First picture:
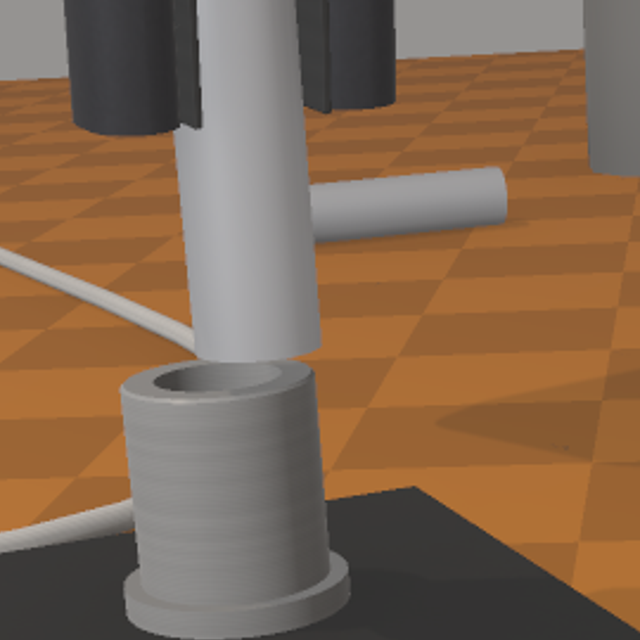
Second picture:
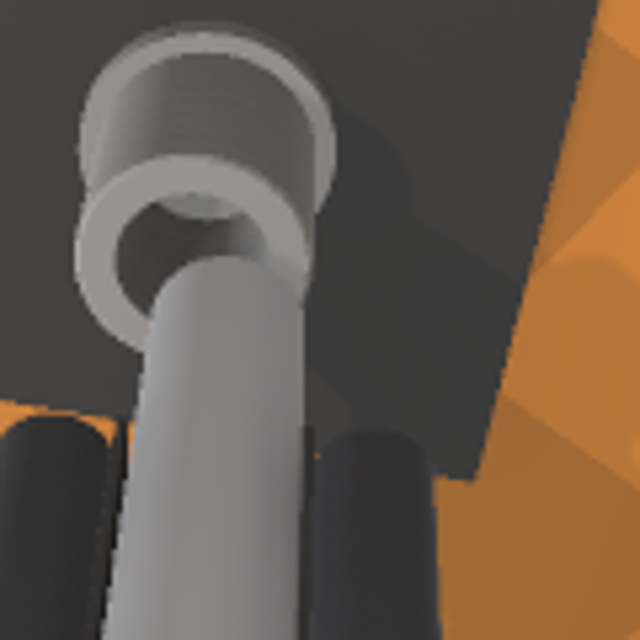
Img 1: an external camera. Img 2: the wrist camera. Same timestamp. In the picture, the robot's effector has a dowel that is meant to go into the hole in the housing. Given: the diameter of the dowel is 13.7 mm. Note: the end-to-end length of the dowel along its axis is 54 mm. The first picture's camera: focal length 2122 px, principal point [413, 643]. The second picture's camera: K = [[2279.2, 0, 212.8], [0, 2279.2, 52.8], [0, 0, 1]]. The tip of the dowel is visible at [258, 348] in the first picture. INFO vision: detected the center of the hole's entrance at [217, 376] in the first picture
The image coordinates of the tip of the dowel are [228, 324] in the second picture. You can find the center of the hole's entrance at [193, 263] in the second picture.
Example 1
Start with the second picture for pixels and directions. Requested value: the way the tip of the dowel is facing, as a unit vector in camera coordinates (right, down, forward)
[0.05, -0.40, 0.92]
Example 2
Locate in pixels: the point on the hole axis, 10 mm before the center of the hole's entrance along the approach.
[186, 320]
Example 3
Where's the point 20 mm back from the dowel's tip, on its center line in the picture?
[216, 449]
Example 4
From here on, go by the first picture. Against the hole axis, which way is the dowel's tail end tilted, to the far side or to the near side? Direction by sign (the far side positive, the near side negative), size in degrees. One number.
0
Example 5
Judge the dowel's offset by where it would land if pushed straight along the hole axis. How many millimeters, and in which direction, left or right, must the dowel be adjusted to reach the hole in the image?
4.7 mm, left
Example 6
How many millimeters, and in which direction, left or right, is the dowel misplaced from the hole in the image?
4.7 mm, right
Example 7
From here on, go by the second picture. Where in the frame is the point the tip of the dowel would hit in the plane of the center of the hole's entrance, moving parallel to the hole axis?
[229, 306]
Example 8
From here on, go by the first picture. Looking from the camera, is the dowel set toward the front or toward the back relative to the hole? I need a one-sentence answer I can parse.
It is set toward the front.
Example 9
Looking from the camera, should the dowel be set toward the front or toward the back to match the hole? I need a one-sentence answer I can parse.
It should be set toward the back.
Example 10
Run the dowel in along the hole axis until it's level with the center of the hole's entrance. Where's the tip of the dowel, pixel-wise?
[261, 378]
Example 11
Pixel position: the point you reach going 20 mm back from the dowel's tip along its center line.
[242, 160]
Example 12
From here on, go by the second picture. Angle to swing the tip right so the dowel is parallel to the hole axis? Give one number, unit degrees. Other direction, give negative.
0
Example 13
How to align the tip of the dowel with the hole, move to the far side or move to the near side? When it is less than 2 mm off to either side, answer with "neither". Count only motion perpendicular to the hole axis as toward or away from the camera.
Near side
